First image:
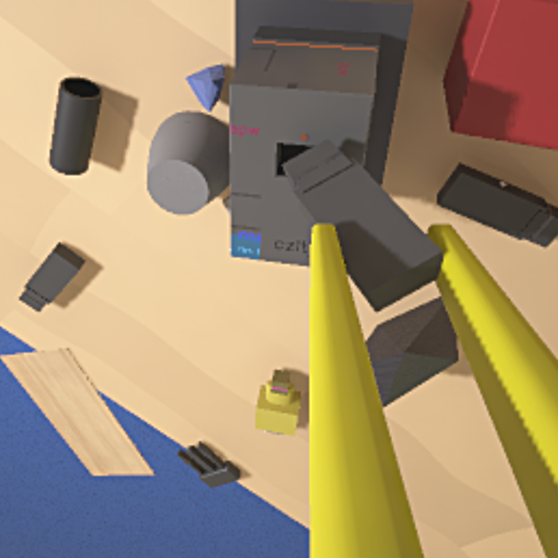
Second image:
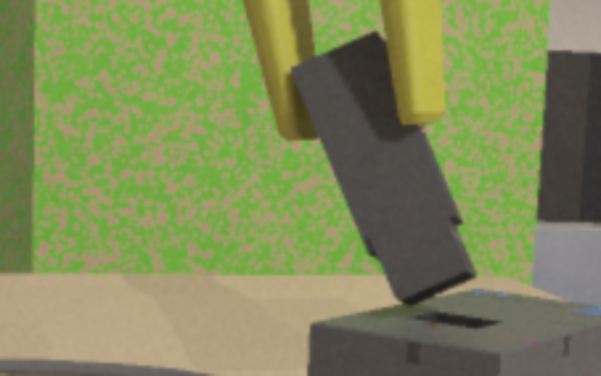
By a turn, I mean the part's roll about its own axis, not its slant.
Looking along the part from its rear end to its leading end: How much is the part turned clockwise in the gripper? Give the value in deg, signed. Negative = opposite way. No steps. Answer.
-22

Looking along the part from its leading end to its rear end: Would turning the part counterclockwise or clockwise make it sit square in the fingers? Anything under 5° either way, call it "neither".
counterclockwise
